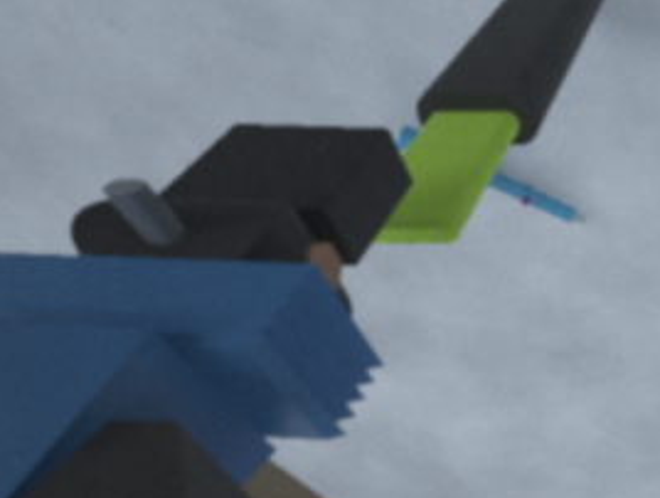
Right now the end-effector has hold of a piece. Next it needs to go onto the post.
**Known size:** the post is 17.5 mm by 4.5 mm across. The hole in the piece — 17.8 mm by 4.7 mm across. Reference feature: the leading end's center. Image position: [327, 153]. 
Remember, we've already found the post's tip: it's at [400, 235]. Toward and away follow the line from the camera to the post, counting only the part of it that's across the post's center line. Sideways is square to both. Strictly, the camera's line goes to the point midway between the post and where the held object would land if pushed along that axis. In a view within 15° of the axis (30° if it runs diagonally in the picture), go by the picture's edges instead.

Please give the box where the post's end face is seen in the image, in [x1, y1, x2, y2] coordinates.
[349, 229, 450, 241]
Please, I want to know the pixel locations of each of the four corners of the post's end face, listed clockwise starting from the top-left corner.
[349, 229], [445, 229], [450, 241], [355, 241]
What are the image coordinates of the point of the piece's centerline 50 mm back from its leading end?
[66, 455]
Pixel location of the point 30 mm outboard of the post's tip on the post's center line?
[310, 370]
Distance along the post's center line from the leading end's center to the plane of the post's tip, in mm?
1 mm
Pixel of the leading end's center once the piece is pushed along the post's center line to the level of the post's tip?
[331, 149]
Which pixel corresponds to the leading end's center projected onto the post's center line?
[397, 239]
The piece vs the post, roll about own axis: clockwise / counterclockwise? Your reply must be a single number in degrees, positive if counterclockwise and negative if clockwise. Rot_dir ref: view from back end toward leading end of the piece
0
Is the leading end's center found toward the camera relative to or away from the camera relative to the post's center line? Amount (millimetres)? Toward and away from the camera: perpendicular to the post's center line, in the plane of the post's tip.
Toward, 6 mm
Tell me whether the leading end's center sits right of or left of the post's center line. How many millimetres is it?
Left, 14 mm
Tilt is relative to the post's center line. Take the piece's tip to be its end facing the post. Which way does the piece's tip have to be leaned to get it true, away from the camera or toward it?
Away
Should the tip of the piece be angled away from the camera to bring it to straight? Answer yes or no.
yes
